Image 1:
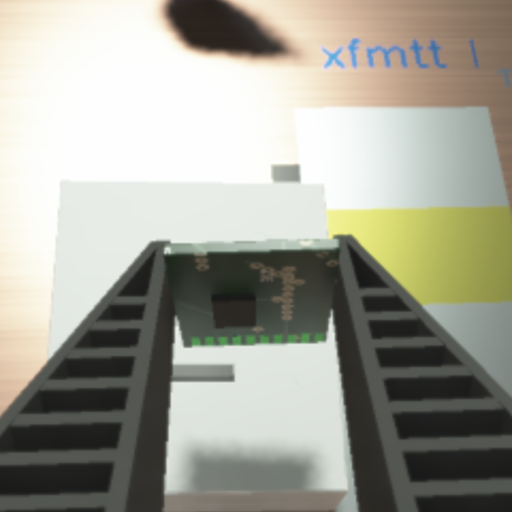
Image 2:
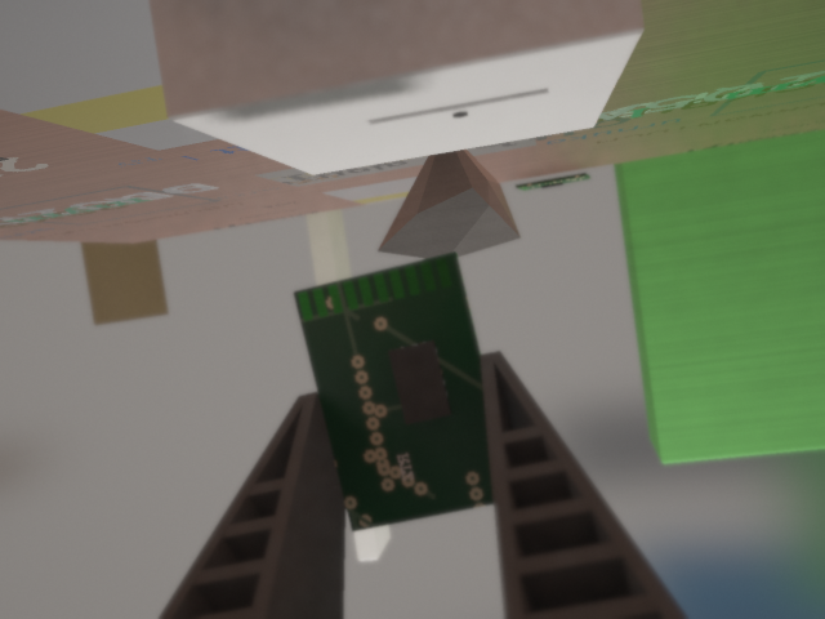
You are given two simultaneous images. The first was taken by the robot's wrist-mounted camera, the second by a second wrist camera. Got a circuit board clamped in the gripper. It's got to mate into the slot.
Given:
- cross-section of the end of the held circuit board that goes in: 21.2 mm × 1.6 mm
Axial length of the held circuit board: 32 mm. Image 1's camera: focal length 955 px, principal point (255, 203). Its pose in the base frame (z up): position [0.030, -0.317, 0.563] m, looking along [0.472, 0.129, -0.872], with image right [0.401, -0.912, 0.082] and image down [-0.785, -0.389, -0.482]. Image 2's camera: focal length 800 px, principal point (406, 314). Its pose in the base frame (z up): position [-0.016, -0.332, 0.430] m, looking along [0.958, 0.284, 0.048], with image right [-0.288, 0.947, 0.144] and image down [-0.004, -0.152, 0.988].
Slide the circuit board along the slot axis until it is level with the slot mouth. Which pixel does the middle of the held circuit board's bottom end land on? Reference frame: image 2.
(352, 123)
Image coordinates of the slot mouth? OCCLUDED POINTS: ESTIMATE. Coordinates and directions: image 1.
(166, 373)
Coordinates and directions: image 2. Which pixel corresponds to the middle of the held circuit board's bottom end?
(373, 271)
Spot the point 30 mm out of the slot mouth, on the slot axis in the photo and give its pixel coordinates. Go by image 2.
(491, 347)
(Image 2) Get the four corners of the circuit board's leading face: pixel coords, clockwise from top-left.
(292, 291), (455, 251), (456, 251), (296, 290)
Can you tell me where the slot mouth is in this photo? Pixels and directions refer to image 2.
(457, 106)
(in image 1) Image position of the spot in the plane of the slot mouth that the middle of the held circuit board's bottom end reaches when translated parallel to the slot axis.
(245, 380)
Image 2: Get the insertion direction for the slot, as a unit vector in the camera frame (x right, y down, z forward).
[-0.14, -0.99, -0.05]
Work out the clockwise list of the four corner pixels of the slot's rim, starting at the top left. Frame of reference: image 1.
(98, 365), (234, 364), (234, 380), (97, 381)
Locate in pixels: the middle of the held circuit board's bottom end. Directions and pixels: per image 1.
(254, 340)
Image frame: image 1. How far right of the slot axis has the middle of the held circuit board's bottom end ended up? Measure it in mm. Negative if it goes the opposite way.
13
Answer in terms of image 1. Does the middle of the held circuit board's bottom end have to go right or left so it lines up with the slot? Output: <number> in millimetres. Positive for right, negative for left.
-13
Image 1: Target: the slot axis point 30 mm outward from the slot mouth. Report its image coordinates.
(166, 301)
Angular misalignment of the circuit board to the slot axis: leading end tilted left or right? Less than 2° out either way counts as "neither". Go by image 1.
right
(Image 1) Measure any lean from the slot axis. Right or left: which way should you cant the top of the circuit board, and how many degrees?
Right, 5.3 degrees
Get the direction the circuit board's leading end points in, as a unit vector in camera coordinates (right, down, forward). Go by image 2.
[-0.24, -0.97, -0.03]
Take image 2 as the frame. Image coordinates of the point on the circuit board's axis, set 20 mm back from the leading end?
(411, 426)
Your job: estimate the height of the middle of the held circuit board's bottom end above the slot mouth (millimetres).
19
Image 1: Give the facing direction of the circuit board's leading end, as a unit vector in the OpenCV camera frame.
[0.01, 0.48, 0.88]
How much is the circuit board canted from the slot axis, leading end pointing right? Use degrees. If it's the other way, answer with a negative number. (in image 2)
-5.3
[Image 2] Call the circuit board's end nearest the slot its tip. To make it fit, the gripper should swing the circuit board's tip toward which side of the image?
Right
